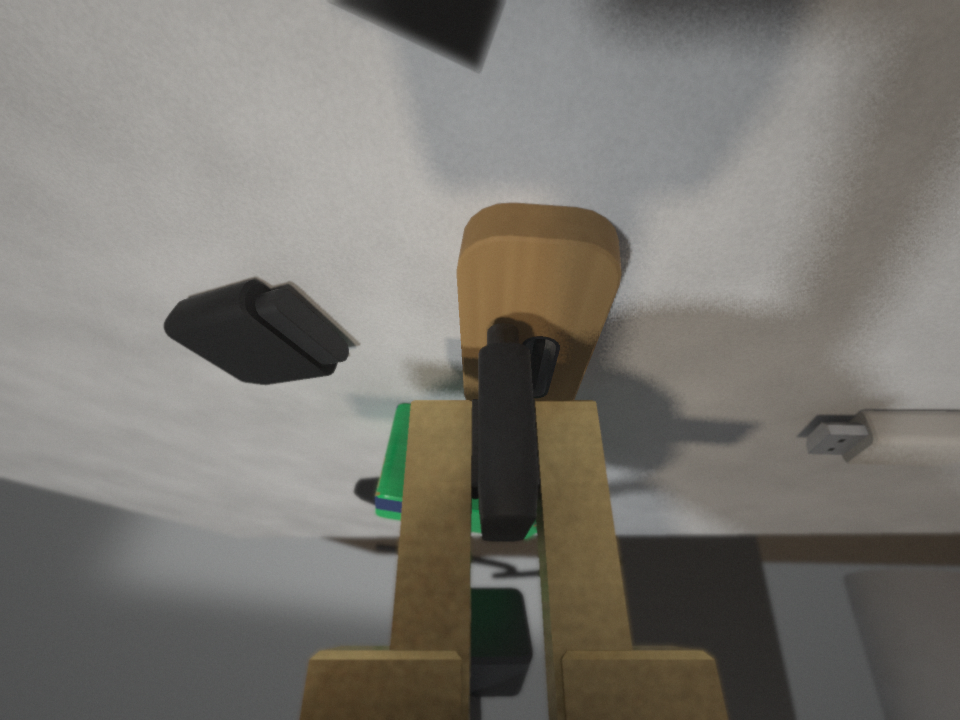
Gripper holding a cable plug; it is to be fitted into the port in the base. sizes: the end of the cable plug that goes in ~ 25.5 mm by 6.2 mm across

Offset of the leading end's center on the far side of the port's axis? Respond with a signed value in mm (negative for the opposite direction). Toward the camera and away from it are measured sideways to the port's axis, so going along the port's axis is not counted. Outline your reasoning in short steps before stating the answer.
Leading end at (500, 356), port at (535, 370)
Gap along the axis ≈ 1.9 mm
Pushed straight in, it lands at (501, 348)
Its miss has a component of 19.5 px toward the camera
Scale that way ≈ 2.41 px/mm
Offset = 19.5 / 2.41 = 8.1 mm
So: -8.1

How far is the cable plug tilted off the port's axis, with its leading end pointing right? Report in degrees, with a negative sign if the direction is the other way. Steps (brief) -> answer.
Leading end at (500, 356)
30 mm back along its center line: (504, 497)
If it were straight, that would be at (486, 494)
The difference has a component of 18.0 px right
At about 5.54 px/mm, that's 18.0 / 5.54 = 3.2 mm
Its back end leans asin(3.2 / 30) = 6° that way, so its leading end points left
So: -6

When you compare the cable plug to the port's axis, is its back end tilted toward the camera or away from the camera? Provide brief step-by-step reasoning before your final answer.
Leading end at (500, 356)
30 mm back along its center line: (504, 497)
If it were straight, that would be at (486, 494)
The difference has a component of 2.1 px away from the camera
At about 1.55 px/mm, that's 2.1 / 1.55 = 1.4 mm
Its back end leans asin(1.4 / 30) = 3° that way, so its leading end points toward the camera
So: Away

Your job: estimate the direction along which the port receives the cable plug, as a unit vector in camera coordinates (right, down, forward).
[0.11, -0.84, 0.54]

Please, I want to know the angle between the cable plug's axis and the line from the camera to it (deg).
59 deg
